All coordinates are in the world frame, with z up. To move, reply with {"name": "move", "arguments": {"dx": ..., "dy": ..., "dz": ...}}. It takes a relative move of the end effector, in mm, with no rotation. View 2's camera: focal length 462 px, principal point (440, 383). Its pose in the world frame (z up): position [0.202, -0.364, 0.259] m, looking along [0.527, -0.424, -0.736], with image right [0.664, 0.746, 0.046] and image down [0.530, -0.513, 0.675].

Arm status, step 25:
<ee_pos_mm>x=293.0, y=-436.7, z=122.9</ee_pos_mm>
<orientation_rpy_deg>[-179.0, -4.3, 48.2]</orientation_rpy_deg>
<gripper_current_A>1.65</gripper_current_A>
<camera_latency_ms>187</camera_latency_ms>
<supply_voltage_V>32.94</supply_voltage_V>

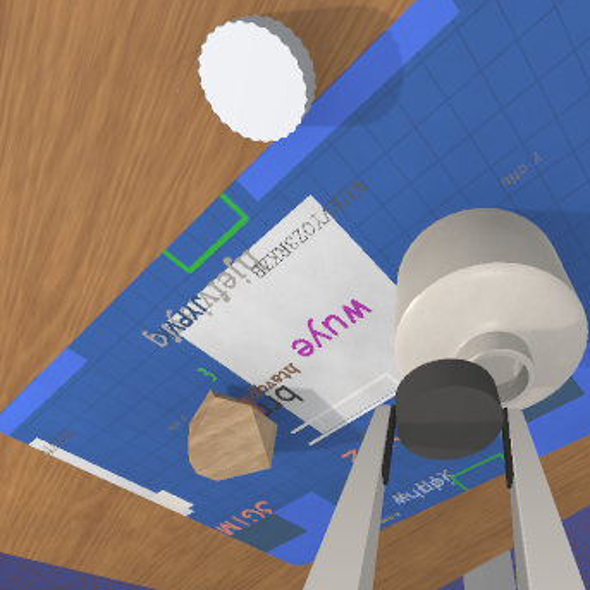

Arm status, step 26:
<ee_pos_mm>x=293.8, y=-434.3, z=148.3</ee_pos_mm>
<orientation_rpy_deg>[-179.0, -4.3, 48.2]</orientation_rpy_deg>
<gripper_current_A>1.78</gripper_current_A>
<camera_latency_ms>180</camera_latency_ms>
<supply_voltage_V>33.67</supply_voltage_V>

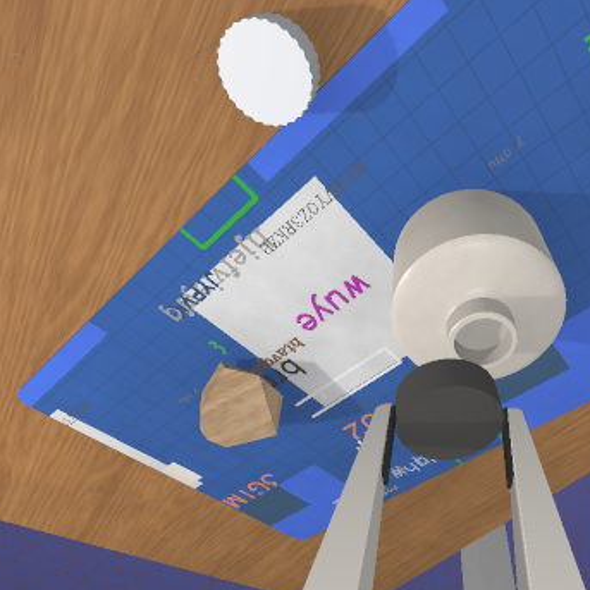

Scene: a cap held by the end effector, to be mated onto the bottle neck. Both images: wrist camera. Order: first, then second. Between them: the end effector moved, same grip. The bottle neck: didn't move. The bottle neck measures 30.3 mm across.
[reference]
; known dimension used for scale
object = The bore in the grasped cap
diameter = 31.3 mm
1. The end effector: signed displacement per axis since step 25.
x=0.8, y=2.4, z=25.4
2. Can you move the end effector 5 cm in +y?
{"name": "move", "arguments": {"dx": 0.0, "dy": 50.0, "dz": 0.0}}
